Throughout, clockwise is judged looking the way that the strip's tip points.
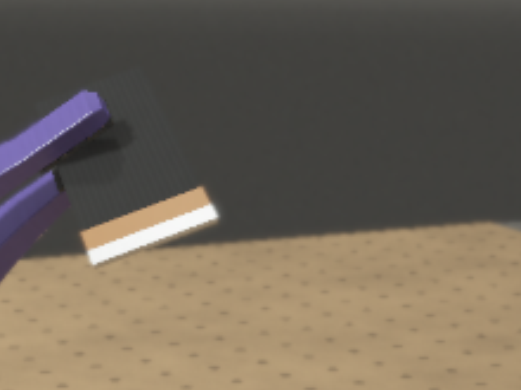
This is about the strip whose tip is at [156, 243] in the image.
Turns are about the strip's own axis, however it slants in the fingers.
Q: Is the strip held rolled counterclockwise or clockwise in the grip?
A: counterclockwise
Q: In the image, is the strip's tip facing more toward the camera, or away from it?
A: toward
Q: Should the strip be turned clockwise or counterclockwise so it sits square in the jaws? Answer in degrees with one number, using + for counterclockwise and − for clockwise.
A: -18.9
